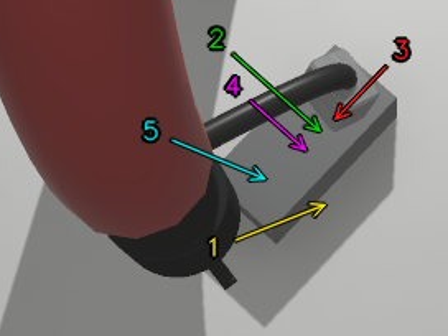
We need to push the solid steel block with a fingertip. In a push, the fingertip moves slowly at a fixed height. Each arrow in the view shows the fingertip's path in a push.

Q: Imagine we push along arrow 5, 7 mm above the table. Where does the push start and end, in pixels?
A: From (172, 140) to (264, 178)

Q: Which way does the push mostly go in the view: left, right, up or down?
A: right

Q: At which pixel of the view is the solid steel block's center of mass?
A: (305, 145)

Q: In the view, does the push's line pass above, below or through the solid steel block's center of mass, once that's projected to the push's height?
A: Below it

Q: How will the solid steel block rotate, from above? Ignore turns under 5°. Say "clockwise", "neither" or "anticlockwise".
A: anticlockwise
